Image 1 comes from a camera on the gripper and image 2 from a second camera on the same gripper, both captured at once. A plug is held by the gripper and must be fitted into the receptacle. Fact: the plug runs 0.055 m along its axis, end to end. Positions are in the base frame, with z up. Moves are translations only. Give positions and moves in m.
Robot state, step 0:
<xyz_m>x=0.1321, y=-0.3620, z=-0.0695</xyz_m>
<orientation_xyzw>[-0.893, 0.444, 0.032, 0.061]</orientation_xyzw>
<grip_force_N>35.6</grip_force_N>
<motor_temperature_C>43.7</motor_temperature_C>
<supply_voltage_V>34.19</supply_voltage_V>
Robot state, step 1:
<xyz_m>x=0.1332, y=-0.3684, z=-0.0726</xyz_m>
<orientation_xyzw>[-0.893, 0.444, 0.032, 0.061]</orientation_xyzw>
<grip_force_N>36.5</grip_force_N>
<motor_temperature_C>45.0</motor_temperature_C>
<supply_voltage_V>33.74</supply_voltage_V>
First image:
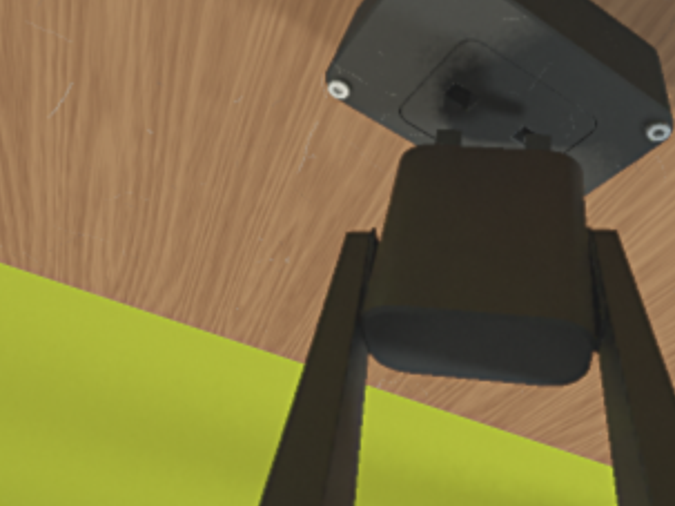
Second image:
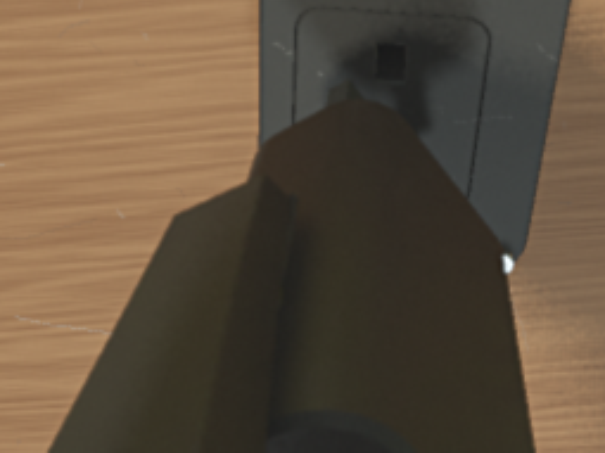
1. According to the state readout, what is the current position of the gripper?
x=0.1332, y=-0.3684, z=-0.0726
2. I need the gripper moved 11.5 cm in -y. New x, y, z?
x=0.1332, y=-0.4834, z=-0.0726
